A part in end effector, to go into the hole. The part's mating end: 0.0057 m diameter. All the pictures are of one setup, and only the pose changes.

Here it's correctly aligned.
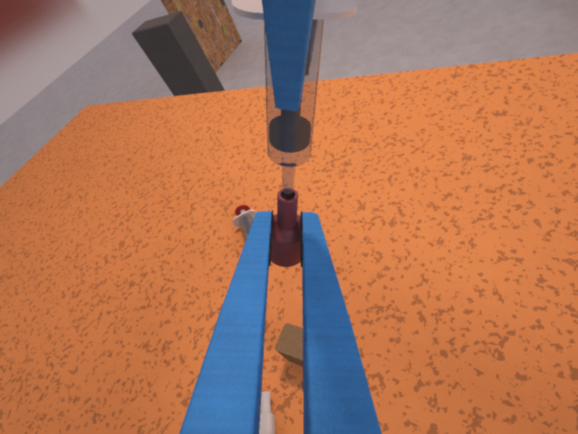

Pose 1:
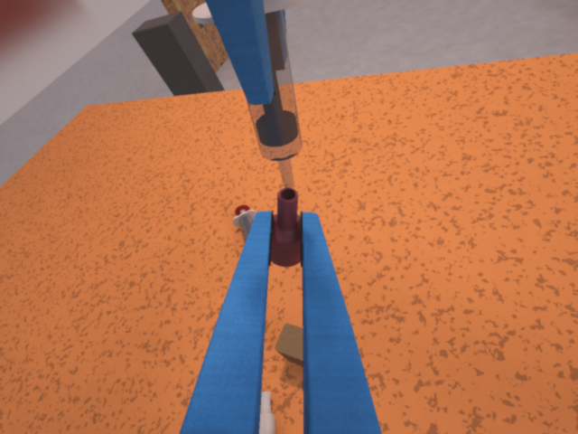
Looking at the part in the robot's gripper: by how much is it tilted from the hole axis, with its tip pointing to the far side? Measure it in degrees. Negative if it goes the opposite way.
-1
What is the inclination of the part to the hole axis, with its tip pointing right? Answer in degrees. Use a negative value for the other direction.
11
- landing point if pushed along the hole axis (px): [289, 188]

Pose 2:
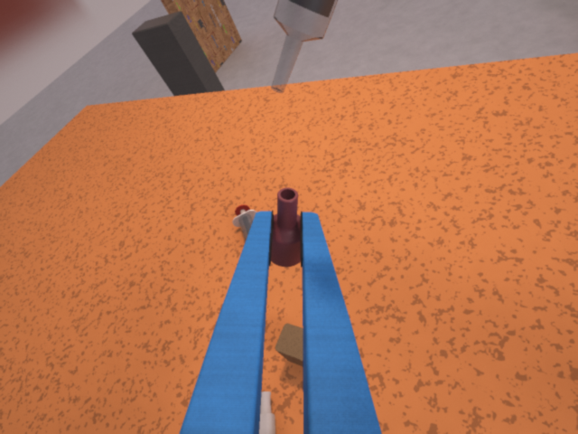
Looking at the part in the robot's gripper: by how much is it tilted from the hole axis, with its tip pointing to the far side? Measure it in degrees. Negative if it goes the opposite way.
-13
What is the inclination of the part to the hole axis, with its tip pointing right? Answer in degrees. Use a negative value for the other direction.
-19
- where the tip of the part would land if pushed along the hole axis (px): [277, 185]

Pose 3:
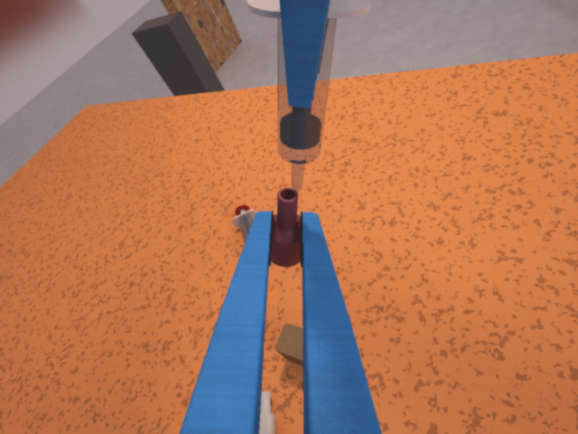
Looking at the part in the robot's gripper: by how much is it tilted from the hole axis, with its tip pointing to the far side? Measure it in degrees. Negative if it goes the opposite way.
0
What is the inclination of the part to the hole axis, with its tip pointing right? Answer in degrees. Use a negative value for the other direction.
0
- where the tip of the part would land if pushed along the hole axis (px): [296, 191]

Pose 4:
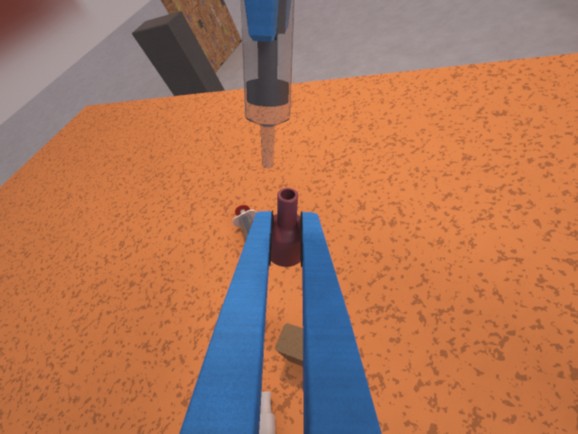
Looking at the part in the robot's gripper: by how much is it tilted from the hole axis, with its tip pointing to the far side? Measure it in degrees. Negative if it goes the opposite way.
-15
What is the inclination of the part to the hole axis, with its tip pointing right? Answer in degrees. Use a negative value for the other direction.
-1
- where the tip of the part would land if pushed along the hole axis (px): [268, 190]
